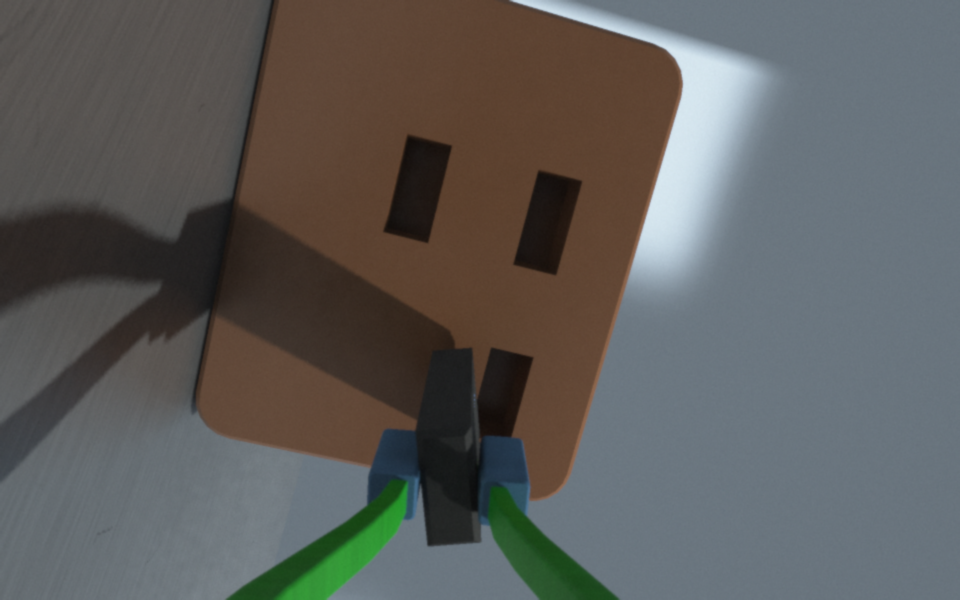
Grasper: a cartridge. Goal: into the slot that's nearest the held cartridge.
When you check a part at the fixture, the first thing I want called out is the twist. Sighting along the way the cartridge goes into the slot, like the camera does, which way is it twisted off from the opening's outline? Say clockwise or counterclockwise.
counterclockwise

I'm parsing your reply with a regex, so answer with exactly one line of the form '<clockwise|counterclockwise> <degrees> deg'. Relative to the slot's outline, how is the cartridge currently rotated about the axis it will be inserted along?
counterclockwise 19 deg

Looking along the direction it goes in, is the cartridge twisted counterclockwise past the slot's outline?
Yes.

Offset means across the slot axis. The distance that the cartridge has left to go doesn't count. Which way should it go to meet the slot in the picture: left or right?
Right

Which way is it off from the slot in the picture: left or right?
Left

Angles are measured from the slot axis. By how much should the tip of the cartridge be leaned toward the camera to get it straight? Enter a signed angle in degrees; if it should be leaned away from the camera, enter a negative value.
-2°

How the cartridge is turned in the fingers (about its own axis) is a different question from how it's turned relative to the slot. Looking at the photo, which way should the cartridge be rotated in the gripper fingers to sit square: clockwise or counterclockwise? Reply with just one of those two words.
clockwise

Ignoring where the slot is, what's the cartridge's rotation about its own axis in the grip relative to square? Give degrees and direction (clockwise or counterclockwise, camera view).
9° counterclockwise

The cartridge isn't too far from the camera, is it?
No, it isn't.

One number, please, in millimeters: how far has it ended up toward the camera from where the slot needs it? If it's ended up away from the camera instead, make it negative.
+5.0 mm

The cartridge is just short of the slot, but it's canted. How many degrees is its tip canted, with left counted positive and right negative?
-4°

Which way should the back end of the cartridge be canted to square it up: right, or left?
It should be canted right.

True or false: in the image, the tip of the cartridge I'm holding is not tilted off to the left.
True
